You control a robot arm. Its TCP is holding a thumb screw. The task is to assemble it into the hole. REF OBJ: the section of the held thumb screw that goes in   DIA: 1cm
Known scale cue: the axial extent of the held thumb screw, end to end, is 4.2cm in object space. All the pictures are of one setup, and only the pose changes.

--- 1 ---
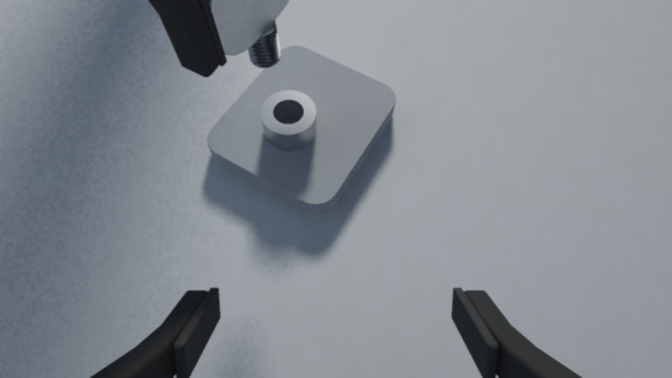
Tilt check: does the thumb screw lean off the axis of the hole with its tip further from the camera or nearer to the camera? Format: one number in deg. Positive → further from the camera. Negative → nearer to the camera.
2
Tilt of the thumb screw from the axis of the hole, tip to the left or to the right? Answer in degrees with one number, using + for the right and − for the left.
1
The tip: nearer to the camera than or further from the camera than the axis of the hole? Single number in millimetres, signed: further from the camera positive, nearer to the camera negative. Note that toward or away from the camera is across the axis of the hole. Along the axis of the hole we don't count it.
4.5
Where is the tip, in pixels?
[265, 57]
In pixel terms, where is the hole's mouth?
[288, 111]

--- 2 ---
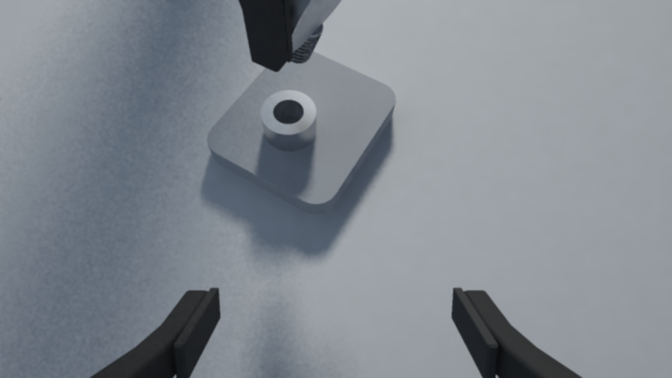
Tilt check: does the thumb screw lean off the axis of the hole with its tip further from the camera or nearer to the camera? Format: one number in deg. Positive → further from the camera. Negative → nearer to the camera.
7
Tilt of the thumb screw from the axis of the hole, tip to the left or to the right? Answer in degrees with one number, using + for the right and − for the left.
-18
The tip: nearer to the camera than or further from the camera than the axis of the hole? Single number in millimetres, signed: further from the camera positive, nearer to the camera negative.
8.6
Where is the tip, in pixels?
[295, 52]
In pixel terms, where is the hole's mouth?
[288, 111]

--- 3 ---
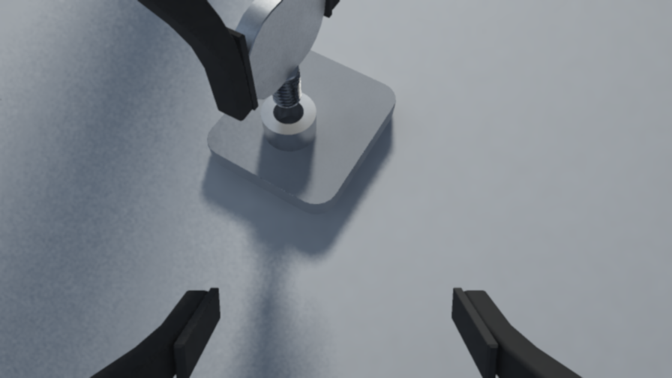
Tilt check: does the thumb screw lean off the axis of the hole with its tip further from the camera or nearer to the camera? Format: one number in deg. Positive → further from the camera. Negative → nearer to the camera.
0
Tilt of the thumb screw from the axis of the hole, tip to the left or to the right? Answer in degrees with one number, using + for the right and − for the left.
0
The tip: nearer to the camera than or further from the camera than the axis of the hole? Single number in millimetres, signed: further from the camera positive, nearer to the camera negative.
0.0
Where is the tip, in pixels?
[287, 97]
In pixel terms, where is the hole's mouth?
[288, 111]

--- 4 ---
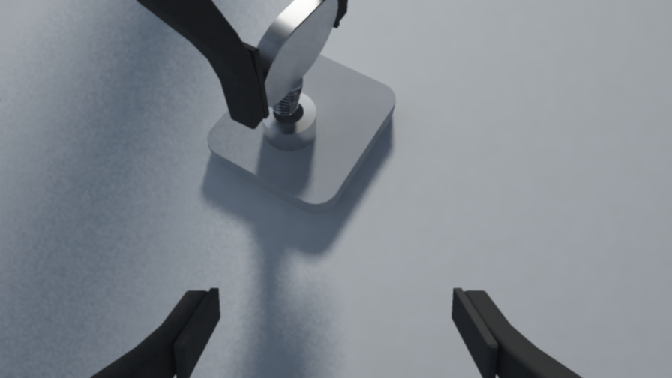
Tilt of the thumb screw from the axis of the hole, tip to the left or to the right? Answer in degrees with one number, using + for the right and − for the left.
-10
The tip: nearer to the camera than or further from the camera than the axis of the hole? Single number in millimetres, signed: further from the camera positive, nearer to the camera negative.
0.5
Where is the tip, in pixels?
[284, 104]
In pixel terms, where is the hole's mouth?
[288, 111]

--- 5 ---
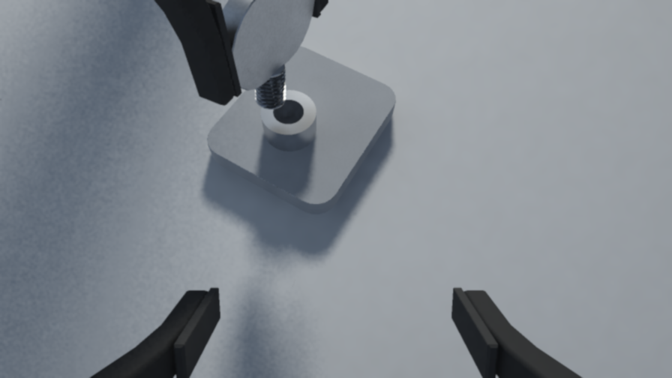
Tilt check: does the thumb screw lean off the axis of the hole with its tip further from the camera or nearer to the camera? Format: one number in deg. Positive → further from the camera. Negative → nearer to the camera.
-8
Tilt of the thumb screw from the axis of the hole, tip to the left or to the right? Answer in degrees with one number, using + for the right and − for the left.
-5
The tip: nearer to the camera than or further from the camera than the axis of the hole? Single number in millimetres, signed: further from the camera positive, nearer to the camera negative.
-2.7
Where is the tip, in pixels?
[270, 100]
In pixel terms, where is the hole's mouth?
[288, 111]

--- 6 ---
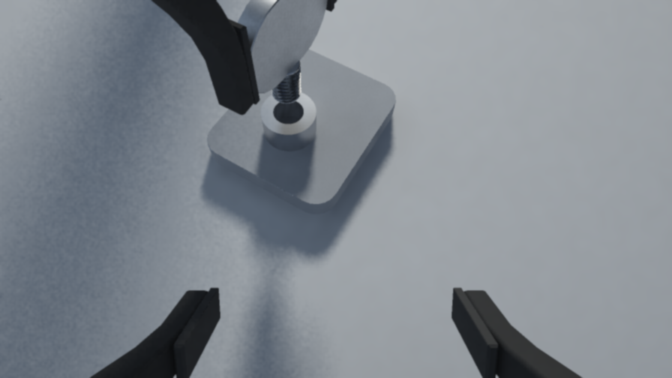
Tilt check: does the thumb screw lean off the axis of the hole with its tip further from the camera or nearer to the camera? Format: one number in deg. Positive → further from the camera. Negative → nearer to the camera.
0
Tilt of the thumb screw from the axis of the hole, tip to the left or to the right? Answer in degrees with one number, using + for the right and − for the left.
-2
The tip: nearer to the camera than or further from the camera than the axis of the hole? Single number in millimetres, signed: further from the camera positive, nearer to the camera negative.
0.0
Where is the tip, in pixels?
[286, 93]
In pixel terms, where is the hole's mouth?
[288, 111]

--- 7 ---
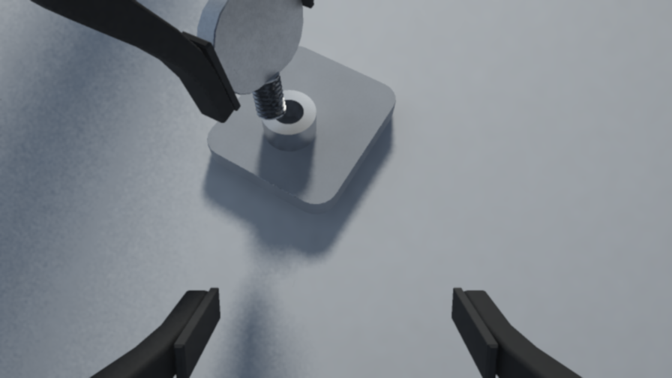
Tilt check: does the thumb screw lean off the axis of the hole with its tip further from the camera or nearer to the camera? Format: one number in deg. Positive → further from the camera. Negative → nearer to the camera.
-18
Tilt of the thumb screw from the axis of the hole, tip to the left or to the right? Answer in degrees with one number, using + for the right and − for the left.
3
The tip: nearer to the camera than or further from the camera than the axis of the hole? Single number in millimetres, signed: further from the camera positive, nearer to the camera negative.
-6.6
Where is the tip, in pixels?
[271, 112]
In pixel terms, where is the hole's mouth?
[288, 111]

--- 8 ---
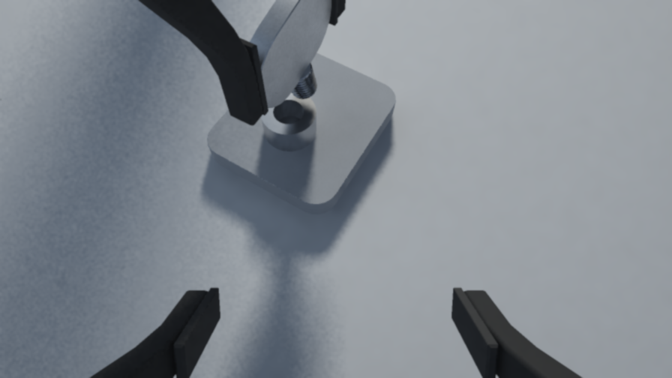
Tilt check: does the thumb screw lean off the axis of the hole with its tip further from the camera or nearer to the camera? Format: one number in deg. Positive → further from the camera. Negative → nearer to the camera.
12
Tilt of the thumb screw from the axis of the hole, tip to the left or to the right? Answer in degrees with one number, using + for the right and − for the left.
8
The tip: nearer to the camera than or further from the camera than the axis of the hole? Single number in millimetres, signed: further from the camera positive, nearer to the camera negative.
7.8
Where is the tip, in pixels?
[304, 87]
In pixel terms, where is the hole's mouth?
[288, 111]
